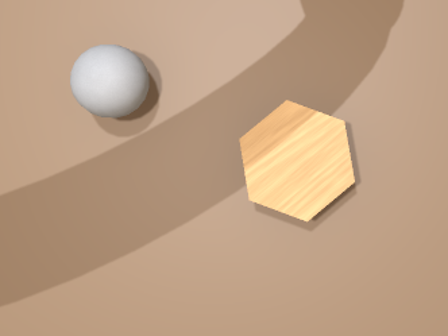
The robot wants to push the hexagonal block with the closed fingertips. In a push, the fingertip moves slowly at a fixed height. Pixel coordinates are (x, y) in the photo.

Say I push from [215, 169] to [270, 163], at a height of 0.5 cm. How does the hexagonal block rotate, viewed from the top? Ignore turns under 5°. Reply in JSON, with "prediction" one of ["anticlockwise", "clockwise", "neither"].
{"prediction": "neither"}

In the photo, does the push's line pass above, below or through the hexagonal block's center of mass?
Through it

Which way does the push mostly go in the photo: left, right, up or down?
right
